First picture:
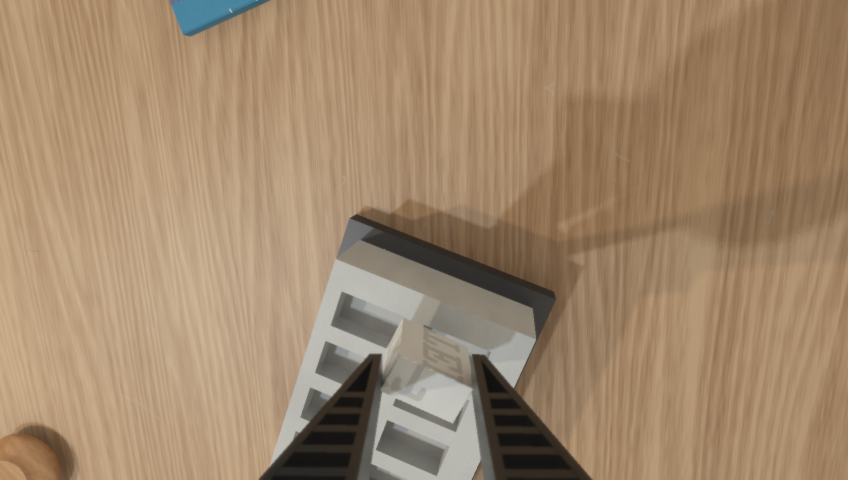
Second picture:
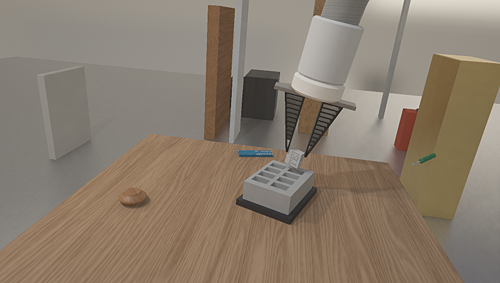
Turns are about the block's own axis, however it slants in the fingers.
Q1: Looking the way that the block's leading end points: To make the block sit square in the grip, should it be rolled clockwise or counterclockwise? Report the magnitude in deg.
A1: 26 deg counterclockwise

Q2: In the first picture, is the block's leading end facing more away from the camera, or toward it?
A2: Away
